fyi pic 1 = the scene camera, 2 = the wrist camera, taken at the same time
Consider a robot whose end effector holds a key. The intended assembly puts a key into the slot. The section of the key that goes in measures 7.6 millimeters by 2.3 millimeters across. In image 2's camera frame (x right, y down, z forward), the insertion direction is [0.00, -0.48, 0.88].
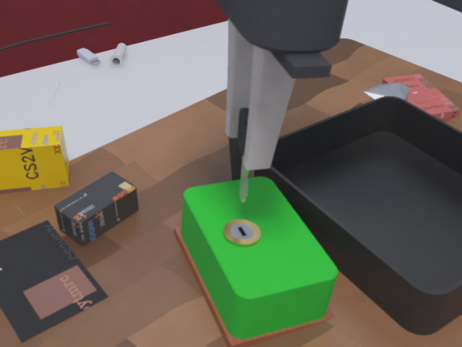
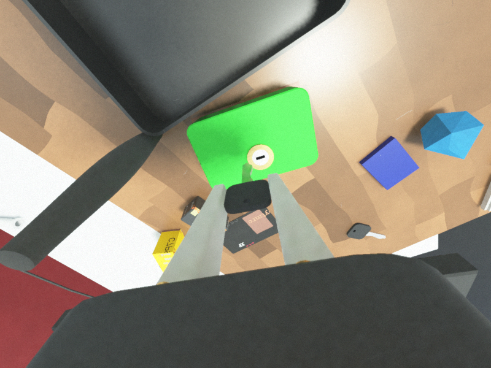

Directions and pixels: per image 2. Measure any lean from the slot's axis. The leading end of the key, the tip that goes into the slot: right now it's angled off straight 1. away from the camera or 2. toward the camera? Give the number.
2

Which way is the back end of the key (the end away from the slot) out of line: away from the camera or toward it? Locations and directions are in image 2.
Away from the camera

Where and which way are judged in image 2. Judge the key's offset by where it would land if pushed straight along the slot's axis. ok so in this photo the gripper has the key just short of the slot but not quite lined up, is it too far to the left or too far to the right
too far to the left

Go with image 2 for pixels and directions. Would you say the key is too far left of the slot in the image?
Yes
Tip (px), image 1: [242, 201]
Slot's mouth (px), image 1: [242, 231]
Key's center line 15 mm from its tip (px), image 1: [244, 180]
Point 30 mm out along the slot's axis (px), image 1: [248, 190]
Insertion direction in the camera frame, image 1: [-0.10, 0.81, 0.58]
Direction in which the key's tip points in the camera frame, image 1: [-0.06, 0.81, 0.58]
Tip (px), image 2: [247, 164]
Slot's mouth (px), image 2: [260, 157]
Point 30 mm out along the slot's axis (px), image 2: [262, 172]
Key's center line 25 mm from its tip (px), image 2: [247, 179]
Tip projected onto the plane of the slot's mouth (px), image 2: [247, 157]
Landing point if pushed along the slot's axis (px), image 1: [240, 219]

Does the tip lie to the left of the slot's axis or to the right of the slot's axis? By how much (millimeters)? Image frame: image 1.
2 mm left

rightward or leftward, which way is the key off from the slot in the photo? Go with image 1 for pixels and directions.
leftward

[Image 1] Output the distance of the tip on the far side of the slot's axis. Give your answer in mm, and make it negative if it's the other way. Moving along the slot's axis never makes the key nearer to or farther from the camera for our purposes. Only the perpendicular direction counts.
10

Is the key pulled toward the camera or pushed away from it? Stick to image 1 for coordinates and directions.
pushed
